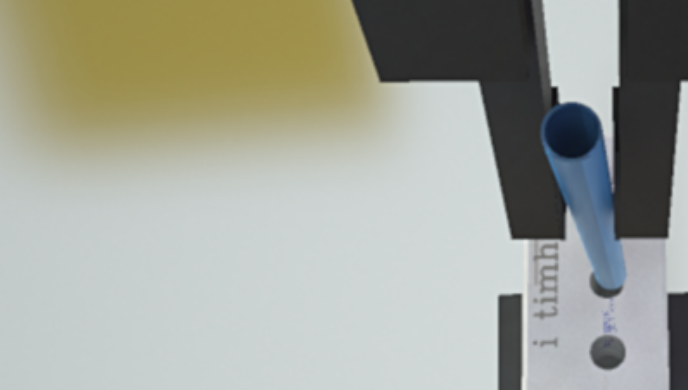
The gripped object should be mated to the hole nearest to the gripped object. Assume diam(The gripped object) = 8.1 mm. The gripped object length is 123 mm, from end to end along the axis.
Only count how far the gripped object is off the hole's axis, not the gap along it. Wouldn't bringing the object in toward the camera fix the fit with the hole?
No
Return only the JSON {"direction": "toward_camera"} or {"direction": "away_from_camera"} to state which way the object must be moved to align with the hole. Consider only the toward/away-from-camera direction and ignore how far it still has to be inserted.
{"direction": "away_from_camera"}
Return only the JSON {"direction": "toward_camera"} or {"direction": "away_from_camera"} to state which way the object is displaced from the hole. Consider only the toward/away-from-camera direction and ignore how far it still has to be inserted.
{"direction": "toward_camera"}
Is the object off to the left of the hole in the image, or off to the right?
It's off to the right.
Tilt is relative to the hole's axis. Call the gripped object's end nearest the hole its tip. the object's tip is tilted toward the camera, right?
no
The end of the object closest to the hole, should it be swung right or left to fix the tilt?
It should be swung left.
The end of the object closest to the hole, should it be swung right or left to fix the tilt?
It should be swung left.
